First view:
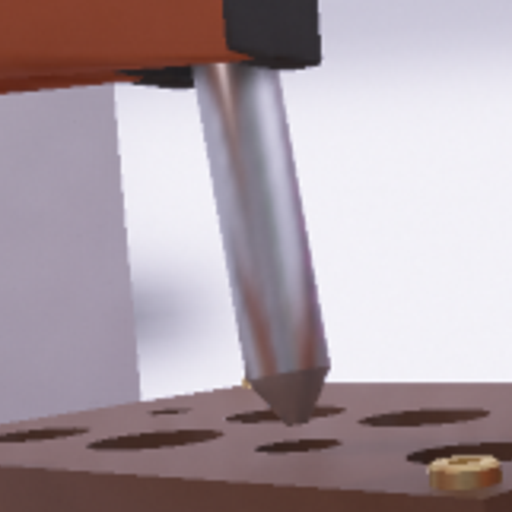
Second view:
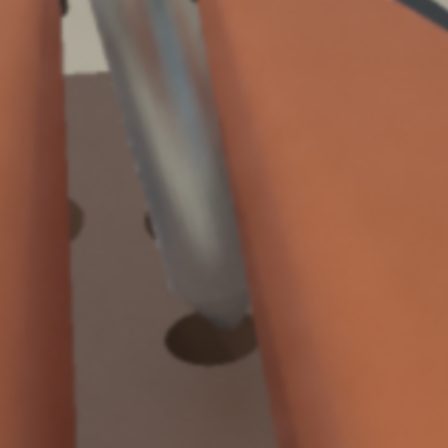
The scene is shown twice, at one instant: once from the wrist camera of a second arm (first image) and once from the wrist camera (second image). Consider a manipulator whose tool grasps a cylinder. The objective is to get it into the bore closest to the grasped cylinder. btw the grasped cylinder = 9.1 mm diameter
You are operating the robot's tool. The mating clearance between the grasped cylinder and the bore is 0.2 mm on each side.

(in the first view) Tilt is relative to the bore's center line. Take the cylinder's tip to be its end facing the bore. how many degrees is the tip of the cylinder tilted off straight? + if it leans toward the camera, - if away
+7°

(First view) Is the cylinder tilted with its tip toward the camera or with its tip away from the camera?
It's tilted 7° with its tip toward the camera.

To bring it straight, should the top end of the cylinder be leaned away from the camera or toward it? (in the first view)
Lean it 7 degrees toward the camera.

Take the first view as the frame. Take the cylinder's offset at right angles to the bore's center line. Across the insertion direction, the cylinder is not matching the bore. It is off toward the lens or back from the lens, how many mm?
Toward the lens, 2.5 mm.

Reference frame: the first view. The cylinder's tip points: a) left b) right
b
